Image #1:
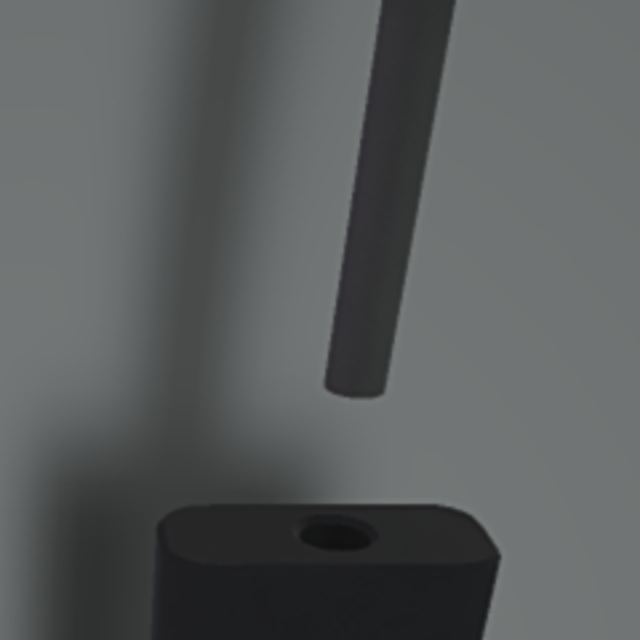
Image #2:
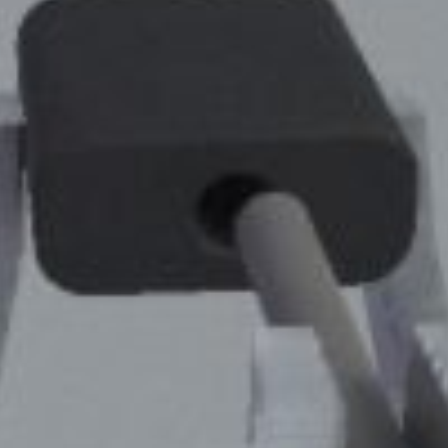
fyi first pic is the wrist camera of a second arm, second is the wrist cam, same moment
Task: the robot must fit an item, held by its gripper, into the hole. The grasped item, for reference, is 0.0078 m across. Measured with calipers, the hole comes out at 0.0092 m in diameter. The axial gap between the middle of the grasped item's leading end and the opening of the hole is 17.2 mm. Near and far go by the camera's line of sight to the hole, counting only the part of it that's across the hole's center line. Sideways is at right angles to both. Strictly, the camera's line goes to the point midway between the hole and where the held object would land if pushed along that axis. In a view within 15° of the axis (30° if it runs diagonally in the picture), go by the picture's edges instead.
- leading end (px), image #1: (354, 387)
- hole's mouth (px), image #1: (335, 532)
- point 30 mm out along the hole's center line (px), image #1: (368, 297)
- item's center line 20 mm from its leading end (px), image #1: (381, 221)
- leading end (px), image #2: (271, 226)
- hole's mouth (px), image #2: (236, 214)
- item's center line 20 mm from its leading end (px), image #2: (304, 311)
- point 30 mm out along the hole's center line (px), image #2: (273, 331)
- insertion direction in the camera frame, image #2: [0.01, -0.49, 0.87]
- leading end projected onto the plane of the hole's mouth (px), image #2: (250, 165)
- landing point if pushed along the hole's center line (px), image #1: (336, 513)
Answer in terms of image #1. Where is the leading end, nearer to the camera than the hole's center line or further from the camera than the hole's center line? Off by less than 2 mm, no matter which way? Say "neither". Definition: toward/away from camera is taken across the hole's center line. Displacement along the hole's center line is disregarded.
further
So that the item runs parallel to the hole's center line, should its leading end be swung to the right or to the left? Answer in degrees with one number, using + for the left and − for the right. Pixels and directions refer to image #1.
-1
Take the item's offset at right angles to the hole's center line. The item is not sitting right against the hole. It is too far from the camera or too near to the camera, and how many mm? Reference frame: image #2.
Too near to the camera, by 5.2 mm.
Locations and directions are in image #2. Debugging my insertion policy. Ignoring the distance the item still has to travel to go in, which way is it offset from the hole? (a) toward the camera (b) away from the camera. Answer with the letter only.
a
